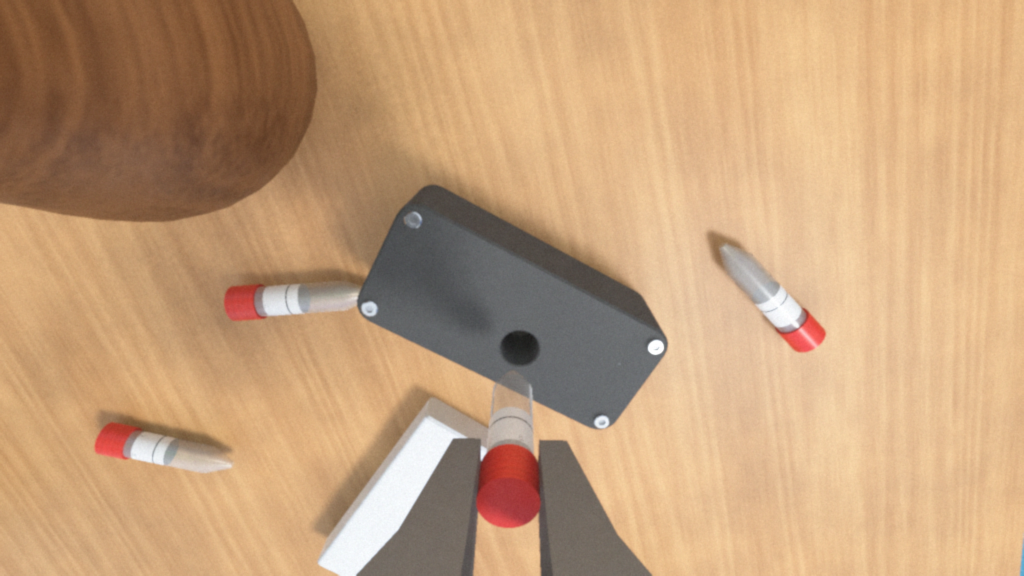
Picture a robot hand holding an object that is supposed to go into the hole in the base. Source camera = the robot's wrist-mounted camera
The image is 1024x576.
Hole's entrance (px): [519, 348]
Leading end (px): [513, 373]
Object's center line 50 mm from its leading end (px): [508, 485]
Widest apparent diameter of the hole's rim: 39 px
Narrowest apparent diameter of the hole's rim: 35 px
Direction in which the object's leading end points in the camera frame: [0.02, -0.36, 0.93]
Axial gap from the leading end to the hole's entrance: 17.6 mm
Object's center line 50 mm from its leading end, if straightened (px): [510, 484]
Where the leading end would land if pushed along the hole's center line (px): [513, 348]
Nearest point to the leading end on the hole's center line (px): [519, 374]

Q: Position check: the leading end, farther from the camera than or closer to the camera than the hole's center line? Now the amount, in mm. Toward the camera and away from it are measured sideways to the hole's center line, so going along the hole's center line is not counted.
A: Closer, 0.1 mm

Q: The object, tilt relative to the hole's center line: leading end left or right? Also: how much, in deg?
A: Right, 0.4 deg
